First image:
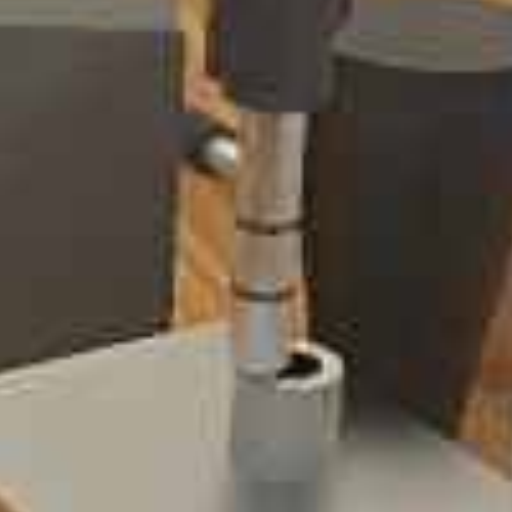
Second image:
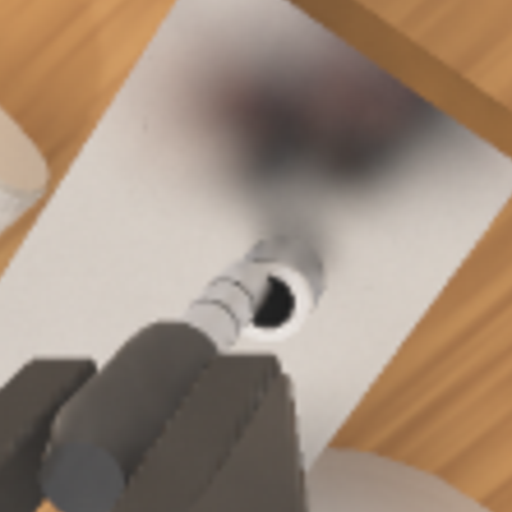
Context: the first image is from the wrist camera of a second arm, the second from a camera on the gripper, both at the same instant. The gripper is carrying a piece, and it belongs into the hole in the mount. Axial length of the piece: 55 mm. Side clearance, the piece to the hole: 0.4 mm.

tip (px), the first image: (257, 367)
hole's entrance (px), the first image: (288, 364)
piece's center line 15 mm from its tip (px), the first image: (265, 234)
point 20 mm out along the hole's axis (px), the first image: (302, 183)
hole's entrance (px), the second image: (267, 302)
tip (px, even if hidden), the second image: (245, 283)
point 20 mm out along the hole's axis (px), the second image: (232, 358)
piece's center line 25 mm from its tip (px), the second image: (187, 353)
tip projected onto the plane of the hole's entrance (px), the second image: (245, 282)
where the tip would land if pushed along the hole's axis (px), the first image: (257, 369)

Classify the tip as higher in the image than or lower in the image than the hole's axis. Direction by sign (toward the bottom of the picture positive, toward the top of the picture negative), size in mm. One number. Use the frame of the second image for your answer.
-2

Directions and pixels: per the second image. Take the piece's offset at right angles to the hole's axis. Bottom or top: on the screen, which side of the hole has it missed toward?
top

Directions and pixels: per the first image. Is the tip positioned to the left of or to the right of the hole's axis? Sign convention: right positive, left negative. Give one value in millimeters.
-3

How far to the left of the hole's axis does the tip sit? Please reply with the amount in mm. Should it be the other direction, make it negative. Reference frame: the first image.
+3
